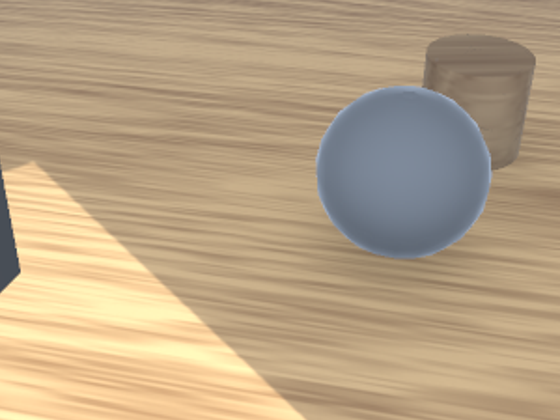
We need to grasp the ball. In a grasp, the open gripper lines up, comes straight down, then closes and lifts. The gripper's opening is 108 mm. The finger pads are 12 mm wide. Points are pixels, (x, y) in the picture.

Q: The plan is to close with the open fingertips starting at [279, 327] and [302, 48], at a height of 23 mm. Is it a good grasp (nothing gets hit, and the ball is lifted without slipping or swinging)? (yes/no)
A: no
